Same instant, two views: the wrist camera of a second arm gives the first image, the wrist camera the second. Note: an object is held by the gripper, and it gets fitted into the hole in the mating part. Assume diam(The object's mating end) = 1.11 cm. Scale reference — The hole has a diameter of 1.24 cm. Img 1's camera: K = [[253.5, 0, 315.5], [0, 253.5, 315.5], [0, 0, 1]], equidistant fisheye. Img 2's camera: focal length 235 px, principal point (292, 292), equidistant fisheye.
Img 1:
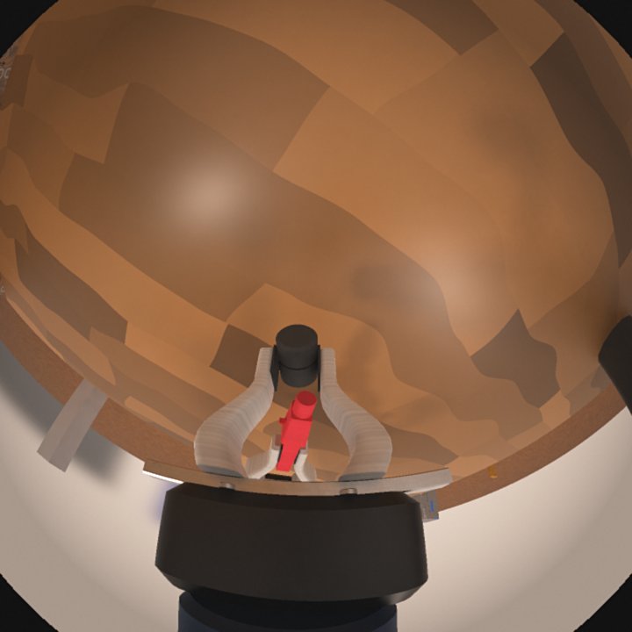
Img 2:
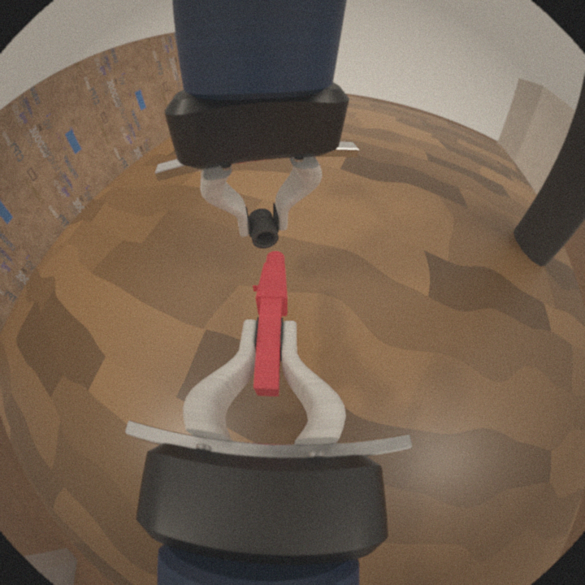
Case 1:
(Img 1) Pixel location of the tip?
(306, 398)
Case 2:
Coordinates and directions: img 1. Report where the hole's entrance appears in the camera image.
(299, 374)
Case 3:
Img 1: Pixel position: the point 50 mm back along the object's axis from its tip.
(289, 444)
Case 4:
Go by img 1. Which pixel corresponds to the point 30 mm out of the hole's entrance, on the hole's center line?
(301, 408)
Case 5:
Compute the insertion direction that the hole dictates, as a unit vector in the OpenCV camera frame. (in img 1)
[0.00, -0.82, -0.57]
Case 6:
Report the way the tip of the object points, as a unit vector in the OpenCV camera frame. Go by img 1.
[0.25, -0.84, -0.48]
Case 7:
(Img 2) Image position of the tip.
(275, 257)
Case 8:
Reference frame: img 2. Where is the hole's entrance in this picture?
(265, 239)
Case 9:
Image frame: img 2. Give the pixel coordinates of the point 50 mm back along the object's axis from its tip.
(270, 331)
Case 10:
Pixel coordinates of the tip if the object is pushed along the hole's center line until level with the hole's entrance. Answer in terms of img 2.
(270, 237)
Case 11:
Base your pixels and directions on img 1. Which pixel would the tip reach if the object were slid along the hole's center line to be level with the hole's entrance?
(305, 376)
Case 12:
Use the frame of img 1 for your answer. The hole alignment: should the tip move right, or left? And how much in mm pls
left, 3.1 mm
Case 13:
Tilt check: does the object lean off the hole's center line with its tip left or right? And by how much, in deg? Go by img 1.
right, 14.7 degrees
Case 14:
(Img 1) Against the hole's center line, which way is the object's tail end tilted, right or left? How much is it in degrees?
left, 14.7 degrees
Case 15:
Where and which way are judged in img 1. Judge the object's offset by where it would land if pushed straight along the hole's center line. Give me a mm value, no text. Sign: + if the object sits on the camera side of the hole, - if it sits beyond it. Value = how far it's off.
1.5
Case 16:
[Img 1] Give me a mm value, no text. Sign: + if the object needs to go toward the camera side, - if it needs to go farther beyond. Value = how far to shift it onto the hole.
-1.5
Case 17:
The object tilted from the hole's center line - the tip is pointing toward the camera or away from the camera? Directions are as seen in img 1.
away
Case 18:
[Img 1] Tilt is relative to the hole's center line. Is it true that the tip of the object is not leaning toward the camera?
Yes
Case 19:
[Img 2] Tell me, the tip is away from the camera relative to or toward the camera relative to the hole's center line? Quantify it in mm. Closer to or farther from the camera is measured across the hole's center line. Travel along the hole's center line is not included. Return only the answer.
toward, 0.8 mm
